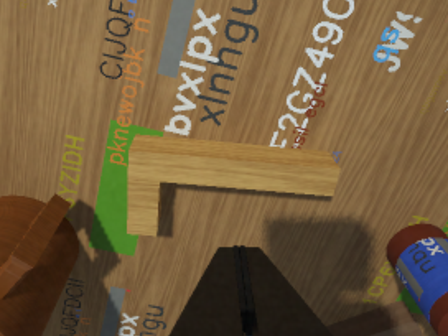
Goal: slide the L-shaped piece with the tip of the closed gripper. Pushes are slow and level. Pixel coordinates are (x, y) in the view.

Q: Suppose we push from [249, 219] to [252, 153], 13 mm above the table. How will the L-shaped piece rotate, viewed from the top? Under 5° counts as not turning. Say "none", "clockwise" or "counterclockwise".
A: counterclockwise

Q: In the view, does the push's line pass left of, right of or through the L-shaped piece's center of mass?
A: Right of it

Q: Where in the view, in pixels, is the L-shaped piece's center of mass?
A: [210, 173]

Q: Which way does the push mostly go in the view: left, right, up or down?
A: up
